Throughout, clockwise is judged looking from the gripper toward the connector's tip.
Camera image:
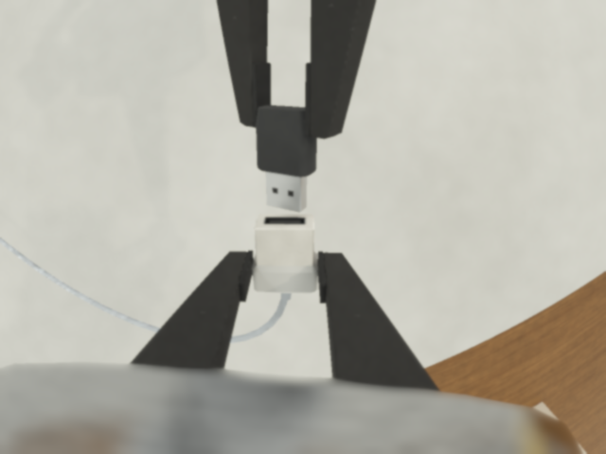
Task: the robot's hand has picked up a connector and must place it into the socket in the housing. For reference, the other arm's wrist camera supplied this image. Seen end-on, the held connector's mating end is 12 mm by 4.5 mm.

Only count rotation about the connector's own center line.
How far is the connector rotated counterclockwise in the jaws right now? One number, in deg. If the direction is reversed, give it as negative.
+13
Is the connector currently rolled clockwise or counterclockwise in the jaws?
counterclockwise
